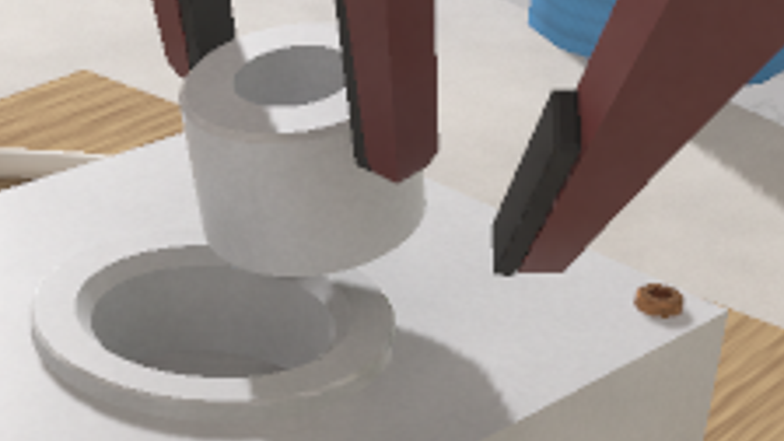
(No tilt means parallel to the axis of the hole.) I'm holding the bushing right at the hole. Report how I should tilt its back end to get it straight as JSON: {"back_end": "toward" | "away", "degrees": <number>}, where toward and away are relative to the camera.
{"back_end": "away", "degrees": 8}
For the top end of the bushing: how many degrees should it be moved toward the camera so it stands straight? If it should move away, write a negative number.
-8°
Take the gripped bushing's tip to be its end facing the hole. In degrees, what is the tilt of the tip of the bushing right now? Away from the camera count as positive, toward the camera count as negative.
+8°
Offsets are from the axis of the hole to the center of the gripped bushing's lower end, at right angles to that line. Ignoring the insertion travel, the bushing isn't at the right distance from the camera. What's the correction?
Bring it closer to the camera.
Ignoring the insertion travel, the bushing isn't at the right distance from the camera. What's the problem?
It's too far from the camera.
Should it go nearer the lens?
Yes
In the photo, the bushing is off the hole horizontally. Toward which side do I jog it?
The left side
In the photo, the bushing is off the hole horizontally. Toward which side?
The right side
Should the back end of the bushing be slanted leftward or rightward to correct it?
It should be slanted rightward.
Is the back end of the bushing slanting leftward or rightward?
It slants leftward.
